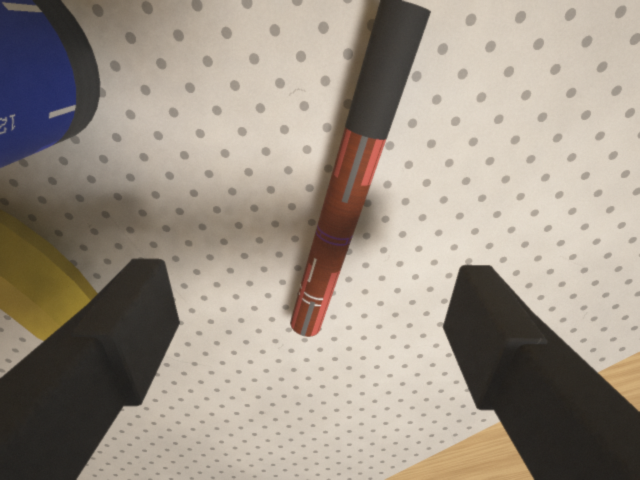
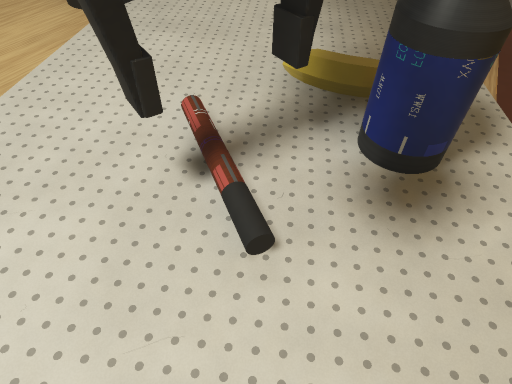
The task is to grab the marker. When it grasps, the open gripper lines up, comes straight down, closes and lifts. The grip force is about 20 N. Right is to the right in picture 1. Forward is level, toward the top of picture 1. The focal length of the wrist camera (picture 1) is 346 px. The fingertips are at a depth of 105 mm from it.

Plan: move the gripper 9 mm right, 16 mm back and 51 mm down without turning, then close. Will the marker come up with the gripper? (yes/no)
yes

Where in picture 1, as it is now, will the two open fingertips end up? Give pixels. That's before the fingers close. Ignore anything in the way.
(241, 248) and (425, 252)
